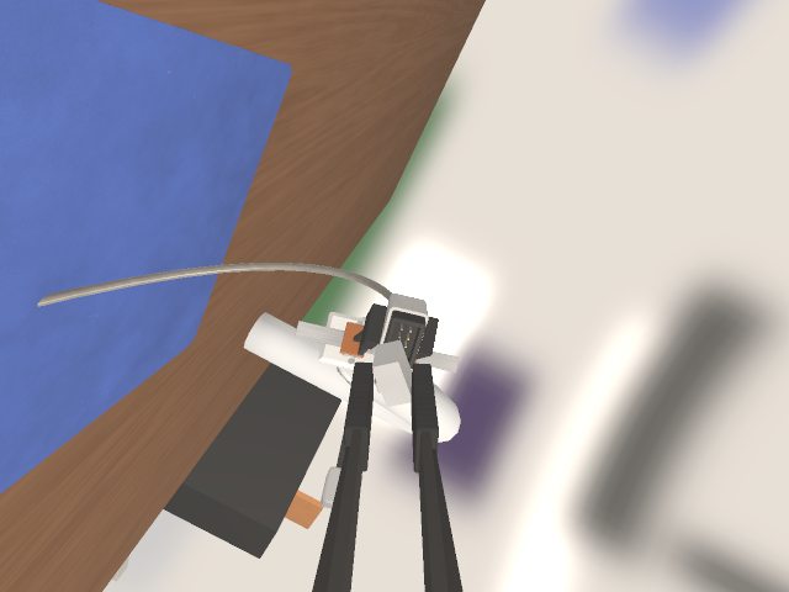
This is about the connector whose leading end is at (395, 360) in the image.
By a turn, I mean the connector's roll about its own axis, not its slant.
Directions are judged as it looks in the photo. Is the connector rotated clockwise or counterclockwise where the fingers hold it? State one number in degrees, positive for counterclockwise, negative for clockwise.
18
